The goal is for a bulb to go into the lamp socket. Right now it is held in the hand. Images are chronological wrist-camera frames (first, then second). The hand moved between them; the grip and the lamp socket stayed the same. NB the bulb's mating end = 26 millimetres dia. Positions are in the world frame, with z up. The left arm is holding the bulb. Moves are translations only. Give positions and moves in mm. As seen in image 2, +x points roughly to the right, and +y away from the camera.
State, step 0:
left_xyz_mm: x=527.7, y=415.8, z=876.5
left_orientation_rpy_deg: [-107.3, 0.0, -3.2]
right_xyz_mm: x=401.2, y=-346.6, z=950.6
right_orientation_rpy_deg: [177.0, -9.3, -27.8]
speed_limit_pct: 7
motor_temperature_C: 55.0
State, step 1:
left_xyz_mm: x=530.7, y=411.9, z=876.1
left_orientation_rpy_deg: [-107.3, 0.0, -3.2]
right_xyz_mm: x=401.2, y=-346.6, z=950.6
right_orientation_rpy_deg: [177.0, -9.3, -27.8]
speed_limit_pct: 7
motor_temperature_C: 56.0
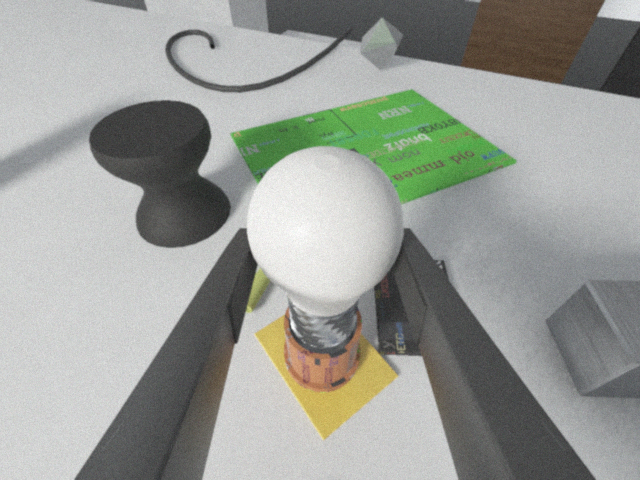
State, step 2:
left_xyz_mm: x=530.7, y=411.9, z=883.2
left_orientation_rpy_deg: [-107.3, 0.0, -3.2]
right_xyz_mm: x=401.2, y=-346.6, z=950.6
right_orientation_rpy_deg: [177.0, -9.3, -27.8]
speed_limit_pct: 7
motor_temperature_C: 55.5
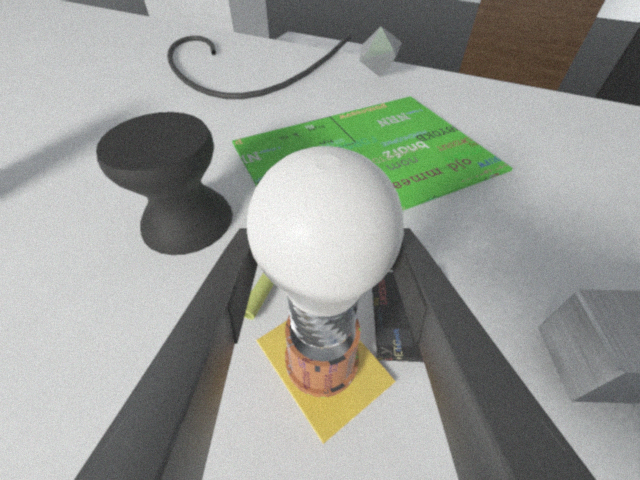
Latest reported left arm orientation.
[-107.3, 0.0, -3.2]

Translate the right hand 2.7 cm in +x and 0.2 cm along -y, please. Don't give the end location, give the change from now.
x=27.0, y=-2.0, z=0.0

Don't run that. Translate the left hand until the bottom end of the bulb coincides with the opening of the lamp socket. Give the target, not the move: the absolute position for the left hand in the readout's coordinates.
x=530.7, y=411.6, z=875.0
